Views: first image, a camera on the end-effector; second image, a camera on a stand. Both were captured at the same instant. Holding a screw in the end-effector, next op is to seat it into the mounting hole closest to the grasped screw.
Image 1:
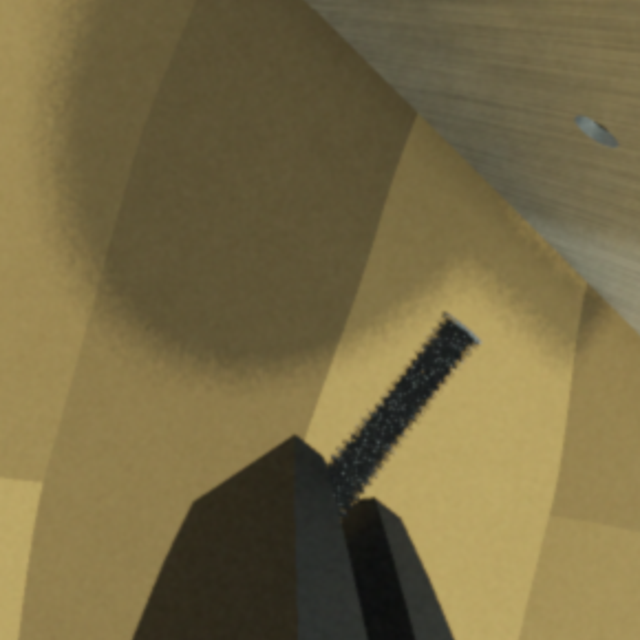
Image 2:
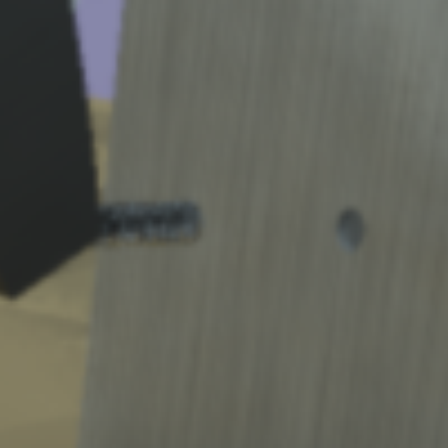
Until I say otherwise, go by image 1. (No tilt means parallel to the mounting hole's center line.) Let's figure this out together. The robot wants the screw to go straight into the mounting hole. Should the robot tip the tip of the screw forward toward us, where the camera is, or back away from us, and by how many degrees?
Back away from us, 3 degrees.
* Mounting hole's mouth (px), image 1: (596, 131)
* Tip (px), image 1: (463, 326)
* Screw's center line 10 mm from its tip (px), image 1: (400, 407)
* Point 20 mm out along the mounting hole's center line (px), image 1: (484, 286)
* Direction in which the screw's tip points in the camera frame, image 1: [0.64, -0.75, 0.16]
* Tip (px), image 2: (191, 221)
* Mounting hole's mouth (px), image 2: (350, 229)
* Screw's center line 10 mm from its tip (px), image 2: (121, 225)
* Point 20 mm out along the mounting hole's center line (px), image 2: (219, 226)
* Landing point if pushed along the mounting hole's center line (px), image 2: (353, 226)
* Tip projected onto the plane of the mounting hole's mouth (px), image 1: (601, 135)

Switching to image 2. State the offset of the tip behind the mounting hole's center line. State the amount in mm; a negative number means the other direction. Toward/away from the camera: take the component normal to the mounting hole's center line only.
-0.5
